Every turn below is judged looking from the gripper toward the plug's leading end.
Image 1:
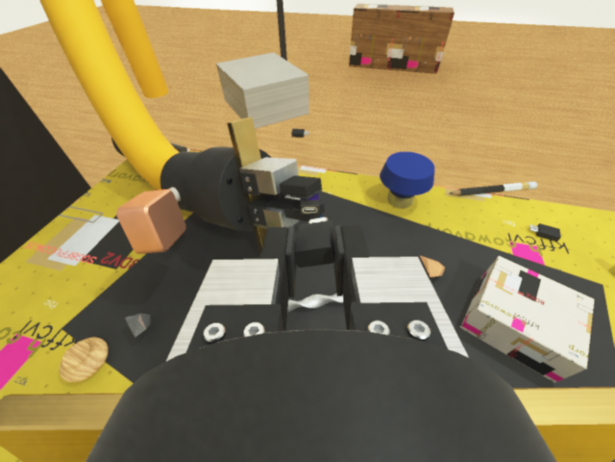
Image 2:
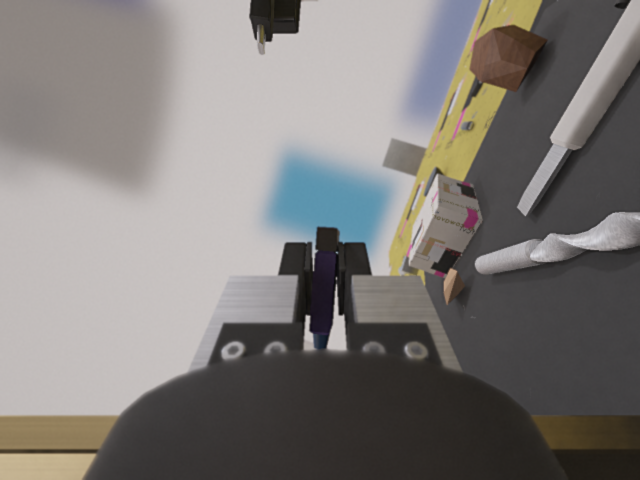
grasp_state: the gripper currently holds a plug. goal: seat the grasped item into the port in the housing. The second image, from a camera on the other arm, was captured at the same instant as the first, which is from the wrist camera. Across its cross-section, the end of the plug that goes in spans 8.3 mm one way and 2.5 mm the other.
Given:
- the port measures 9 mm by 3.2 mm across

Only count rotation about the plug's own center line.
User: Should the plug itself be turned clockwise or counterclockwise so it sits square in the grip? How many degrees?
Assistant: Clockwise, 12 degrees

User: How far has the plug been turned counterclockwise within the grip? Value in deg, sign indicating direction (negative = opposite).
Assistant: 12
